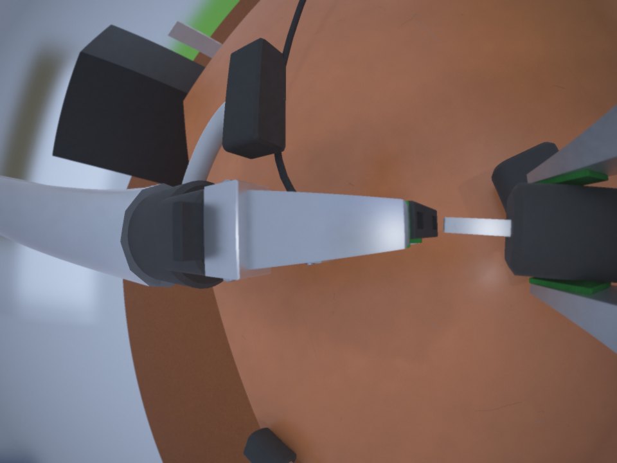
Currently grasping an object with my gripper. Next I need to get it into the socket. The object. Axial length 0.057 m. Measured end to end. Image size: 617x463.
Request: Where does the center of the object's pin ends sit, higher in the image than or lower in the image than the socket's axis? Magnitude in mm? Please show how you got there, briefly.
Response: Tip at (450, 225), socket at (428, 221)
Gap along the axis ≈ 8.5 mm
Pushed straight in, it lands at (425, 226)
Its miss has a component of 5.0 px down in the image
Scale that way ≈ 3.05 px/mm
Offset = 5.0 / 3.05 = 1.6 mm
Answer: lower, 1.6 mm
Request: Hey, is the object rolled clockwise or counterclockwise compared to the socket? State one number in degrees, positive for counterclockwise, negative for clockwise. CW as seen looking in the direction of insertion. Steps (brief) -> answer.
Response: Across its tip, its midline runs from (450, 232) to (450, 219)
Matched to the socket, that would run from (450, 232) to (450, 219)
So it's rolled about 0°
Answer: 0
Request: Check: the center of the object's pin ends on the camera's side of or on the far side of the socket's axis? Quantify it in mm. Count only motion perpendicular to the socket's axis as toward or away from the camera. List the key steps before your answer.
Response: Tip at (450, 225), socket at (428, 221)
Gap along the axis ≈ 8.5 mm
Pushed straight in, it lands at (425, 226)
Its miss has a component of 3.2 px towards the camera
Scale that way ≈ 0.67 px/mm
Offset = 3.2 / 0.67 = 4.8 mm
Answer: camera's side, 4.8 mm
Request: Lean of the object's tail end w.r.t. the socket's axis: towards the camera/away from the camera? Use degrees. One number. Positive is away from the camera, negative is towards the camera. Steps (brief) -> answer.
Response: If it were straight, the object would be seen about 82° from end-on
It's seen about 81° from end-on
Its tail end leans 82 - 81 = 1° towards the camera, so its tip points away from the camera
Answer: -1
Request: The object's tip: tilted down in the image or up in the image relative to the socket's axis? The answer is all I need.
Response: up
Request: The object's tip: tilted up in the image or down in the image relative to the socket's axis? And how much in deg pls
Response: up, 5°
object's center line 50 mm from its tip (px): (599, 234)
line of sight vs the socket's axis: 77°
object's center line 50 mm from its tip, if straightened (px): (598, 219)
